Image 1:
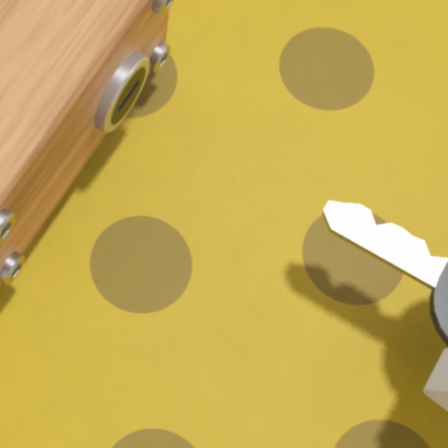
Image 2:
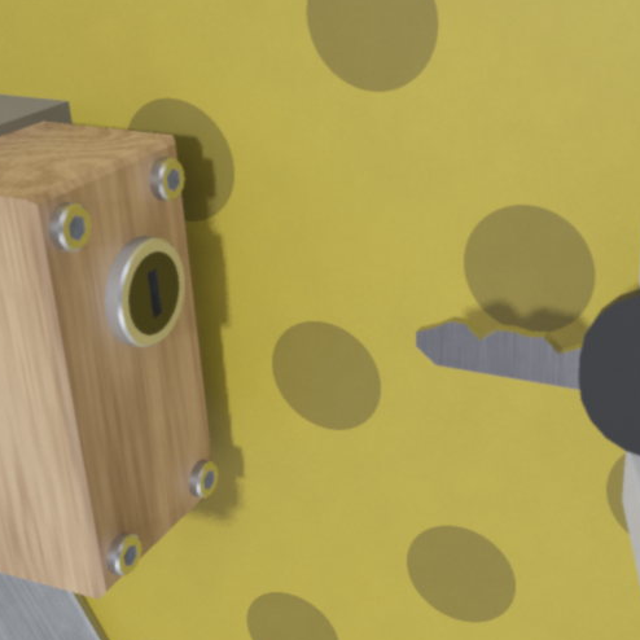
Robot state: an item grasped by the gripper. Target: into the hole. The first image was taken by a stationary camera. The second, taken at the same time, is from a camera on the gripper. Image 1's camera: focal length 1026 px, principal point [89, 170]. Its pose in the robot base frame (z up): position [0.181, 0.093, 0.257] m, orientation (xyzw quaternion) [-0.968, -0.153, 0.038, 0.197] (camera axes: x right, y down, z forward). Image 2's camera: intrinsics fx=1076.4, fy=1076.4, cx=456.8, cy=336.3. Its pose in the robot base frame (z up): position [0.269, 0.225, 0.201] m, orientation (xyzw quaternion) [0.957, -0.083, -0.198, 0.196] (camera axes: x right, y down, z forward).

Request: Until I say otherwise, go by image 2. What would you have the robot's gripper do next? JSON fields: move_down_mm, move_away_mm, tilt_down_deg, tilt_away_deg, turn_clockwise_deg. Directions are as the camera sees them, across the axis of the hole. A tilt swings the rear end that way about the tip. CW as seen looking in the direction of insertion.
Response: {"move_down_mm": 0.0, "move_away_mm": 0.0, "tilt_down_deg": 0, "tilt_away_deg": 0, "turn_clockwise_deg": 0}
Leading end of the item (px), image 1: [325, 207]
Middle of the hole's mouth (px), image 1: [128, 96]
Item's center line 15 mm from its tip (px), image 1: [396, 246]
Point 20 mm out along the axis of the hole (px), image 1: [214, 144]
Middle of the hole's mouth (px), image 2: [154, 293]
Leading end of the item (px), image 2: [418, 336]
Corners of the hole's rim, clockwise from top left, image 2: [147, 273], [156, 267], [161, 312], [153, 318]
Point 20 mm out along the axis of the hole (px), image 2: [267, 311]
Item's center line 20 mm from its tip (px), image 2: [552, 358]
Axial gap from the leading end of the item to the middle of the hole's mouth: 45 mm
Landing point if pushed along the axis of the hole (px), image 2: [154, 293]
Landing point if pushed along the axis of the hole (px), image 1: [128, 96]
